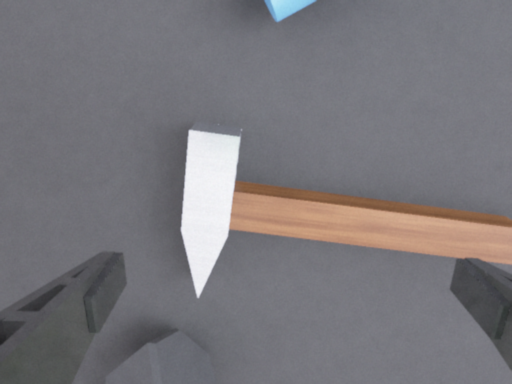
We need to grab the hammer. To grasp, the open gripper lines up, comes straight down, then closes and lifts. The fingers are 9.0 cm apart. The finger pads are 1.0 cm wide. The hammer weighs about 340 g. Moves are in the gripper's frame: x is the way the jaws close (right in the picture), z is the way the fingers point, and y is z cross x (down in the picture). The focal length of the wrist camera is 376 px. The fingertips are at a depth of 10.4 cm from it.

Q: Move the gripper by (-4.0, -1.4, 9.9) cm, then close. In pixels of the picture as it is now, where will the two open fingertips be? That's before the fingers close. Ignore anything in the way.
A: (108, 139) and (285, 142)

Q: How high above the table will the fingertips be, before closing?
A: 0.7 cm

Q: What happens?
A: It's held firmly, and lifts cleanly.

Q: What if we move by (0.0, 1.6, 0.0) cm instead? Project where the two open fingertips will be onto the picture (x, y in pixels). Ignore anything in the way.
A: (131, 316) and (441, 321)

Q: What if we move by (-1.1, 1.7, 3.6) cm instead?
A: (131, 256) and (368, 260)
